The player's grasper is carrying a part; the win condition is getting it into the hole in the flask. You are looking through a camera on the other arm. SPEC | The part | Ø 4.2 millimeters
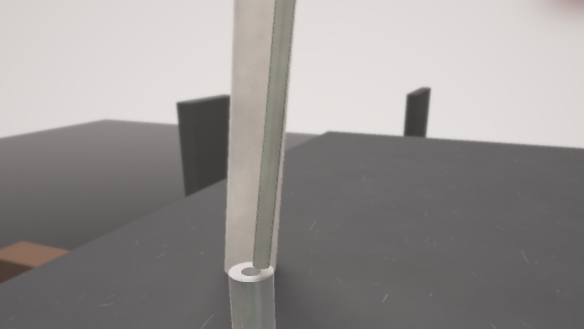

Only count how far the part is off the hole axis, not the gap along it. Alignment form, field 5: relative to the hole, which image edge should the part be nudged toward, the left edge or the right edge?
Left edge

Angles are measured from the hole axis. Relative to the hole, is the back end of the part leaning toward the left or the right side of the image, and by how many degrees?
Toward the right side, 7 degrees

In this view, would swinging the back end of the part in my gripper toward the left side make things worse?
No
